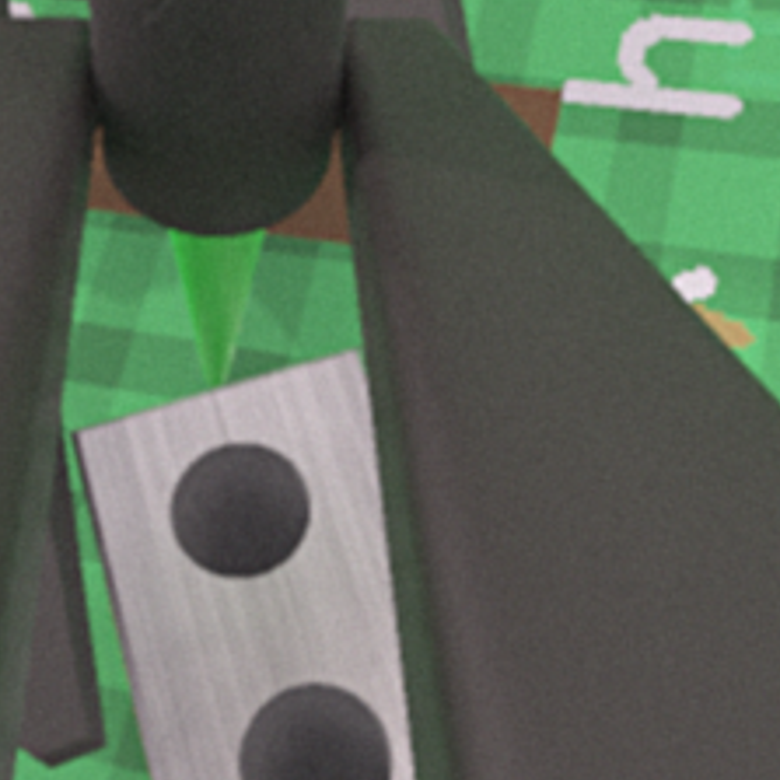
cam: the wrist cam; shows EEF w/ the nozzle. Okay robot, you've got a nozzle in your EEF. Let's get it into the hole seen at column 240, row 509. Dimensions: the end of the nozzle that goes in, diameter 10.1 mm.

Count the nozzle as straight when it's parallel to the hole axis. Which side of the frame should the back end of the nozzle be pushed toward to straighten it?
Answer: Left
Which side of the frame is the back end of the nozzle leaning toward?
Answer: Right
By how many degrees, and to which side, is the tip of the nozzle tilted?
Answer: 4° to the left
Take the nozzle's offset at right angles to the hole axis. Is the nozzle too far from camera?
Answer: Yes
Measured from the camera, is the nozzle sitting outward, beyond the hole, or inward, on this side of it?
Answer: Outward
